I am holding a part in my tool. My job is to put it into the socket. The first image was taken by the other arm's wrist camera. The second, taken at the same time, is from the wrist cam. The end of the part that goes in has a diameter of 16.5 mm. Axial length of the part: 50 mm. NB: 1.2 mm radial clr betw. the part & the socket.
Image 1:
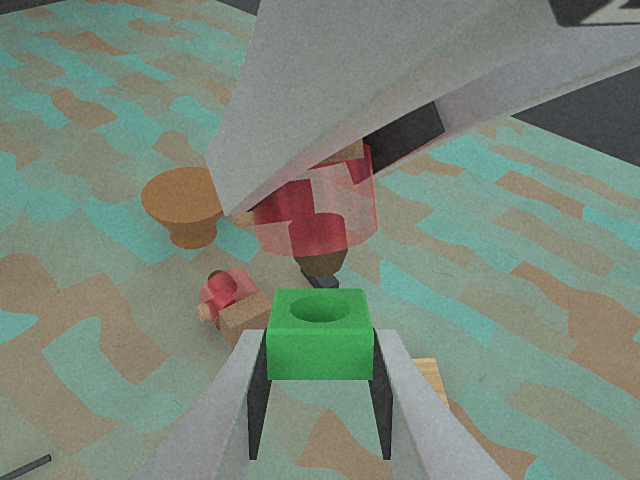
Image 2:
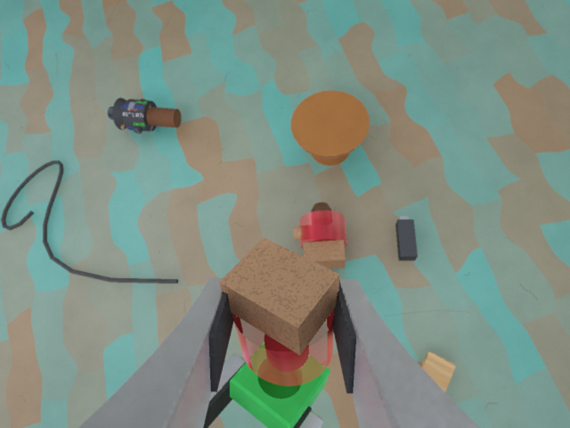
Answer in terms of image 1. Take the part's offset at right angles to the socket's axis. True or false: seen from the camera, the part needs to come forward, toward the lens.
True
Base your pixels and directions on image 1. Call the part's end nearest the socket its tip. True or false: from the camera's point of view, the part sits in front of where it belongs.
False
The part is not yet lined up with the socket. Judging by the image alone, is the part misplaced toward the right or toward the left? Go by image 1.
Toward the right
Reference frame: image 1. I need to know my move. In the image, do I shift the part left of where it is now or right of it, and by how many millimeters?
Left of it, 0.9 mm
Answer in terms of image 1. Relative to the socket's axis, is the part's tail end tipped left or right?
Left
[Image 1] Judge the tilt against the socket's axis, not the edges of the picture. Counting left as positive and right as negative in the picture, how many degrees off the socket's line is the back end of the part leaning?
8°
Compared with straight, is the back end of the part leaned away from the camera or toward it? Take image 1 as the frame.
Toward the camera
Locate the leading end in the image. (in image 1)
(323, 268)
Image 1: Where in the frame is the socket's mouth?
(320, 308)
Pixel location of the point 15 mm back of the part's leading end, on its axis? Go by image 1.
(315, 222)
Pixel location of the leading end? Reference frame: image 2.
(288, 358)
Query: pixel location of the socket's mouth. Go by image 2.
(280, 375)
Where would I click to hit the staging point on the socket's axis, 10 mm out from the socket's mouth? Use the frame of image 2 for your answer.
(282, 364)
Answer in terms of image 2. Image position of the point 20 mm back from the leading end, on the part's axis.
(285, 330)
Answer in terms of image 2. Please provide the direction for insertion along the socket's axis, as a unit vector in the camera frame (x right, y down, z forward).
[-0.10, 0.73, 0.68]
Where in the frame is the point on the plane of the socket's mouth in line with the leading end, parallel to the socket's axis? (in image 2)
(285, 372)
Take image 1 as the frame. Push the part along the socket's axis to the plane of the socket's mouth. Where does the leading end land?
(322, 304)
